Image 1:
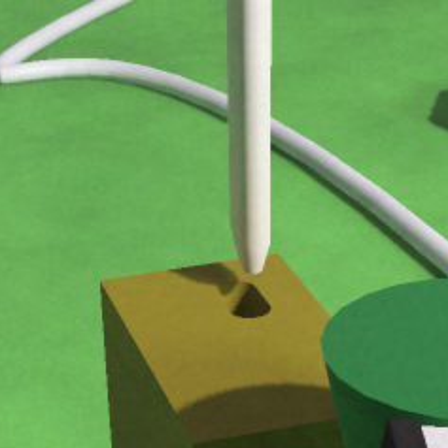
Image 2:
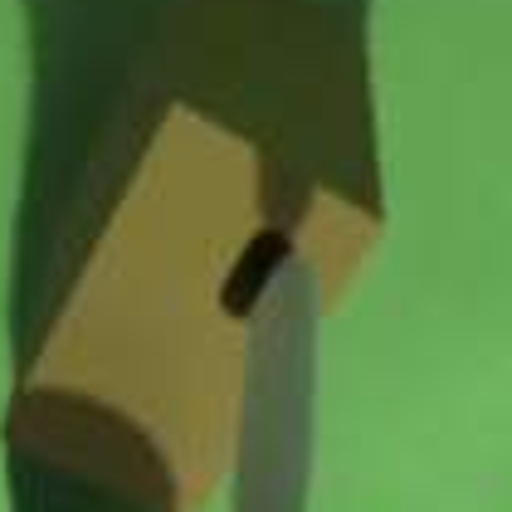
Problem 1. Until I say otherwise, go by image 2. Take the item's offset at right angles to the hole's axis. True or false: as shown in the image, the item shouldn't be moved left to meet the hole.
False

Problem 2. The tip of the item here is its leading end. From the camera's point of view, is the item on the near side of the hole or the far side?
The near side.

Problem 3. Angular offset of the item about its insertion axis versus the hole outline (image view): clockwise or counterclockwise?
clockwise

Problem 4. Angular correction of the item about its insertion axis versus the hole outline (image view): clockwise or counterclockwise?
counterclockwise
